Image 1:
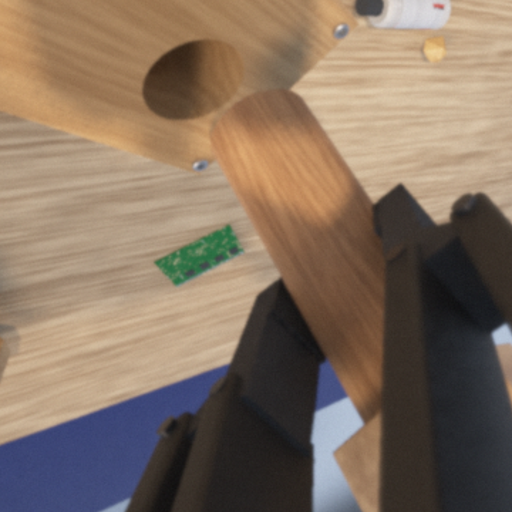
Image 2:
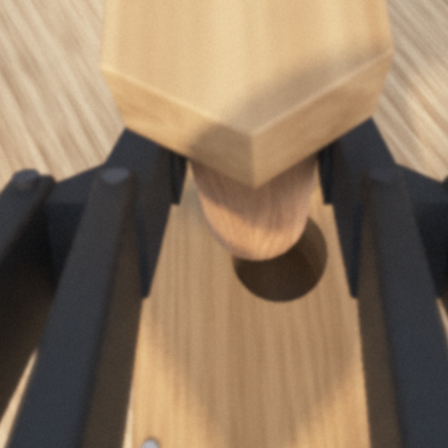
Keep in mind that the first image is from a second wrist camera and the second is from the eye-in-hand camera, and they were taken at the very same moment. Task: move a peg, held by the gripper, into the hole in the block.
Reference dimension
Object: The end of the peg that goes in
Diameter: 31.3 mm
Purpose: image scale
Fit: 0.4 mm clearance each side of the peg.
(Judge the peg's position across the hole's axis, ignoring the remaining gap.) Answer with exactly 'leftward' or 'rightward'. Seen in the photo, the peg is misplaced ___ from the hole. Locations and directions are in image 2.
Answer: leftward
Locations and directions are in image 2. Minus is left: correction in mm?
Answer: 7.5 mm
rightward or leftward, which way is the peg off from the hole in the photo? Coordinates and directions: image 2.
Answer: leftward
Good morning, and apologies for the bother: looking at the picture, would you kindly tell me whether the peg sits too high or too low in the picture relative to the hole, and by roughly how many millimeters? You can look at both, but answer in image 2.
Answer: Too high, by 7.8 mm
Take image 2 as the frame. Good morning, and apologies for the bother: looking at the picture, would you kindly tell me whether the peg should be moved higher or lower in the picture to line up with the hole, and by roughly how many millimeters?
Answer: Lower, by 7.8 mm
